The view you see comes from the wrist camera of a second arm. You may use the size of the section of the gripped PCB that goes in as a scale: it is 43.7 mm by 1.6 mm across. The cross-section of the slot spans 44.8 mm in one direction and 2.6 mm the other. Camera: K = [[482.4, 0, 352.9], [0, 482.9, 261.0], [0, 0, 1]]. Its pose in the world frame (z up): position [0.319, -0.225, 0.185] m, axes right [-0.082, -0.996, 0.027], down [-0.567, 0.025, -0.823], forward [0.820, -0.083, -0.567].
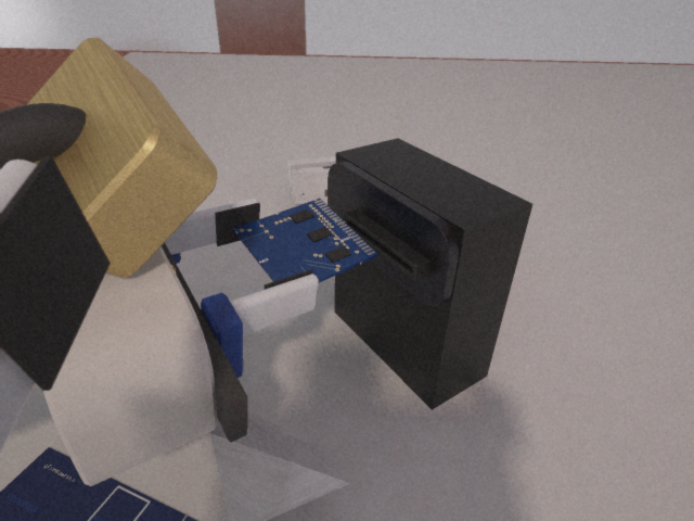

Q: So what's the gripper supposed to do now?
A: Swing the gripped PCB's back end 3.2° up in the image, pivoting on its leading end. Roll it 9.7° counterclockwise, as seen from its back end. Move the gripped PCB 11.8 mm down in the image and 14.7 mm toward the camera. Then push it straight in.
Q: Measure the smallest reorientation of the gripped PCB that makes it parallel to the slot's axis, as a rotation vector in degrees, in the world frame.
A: [3, 1, -1]
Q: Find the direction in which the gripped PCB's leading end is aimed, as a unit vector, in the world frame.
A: [0.52, -0.85, 0.05]
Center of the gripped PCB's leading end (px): (347, 225)
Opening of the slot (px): (376, 244)
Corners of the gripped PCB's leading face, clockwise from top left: (320, 198), (377, 253), (377, 256), (320, 200)
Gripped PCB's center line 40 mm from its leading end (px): (265, 258)
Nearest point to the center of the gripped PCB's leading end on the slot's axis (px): (372, 246)
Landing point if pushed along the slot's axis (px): (350, 224)
